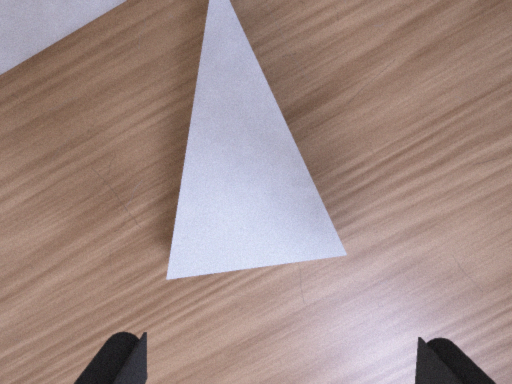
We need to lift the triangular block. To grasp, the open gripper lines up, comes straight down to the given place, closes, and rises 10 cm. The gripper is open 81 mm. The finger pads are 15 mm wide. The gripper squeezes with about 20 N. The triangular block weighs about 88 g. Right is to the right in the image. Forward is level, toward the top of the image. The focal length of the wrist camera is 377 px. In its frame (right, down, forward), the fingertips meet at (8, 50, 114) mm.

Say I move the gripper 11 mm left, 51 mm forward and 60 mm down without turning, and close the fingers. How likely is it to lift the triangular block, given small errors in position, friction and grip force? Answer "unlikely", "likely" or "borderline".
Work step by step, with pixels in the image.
Open fingertips: (156, 173) and (339, 177)
Their height above the table: 8 mm
Way in: clear.
The fingers overlap it by 13 mm from their tips.
Width at the pads: 57 mm
Once gripped, the pads press on it about 20° from head-on.
Weight: about 88 g
Center of mass: (243, 171), 3 mm horizontally from the middle of where it's gripped
The pads can hold that.
Answer: likely

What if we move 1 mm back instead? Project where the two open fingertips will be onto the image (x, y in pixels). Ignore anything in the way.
(147, 358) and (415, 363)

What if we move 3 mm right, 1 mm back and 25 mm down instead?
(174, 320) and (394, 324)

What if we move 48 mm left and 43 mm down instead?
(58, 300) and (255, 304)

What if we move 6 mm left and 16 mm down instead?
(142, 330) and (378, 334)
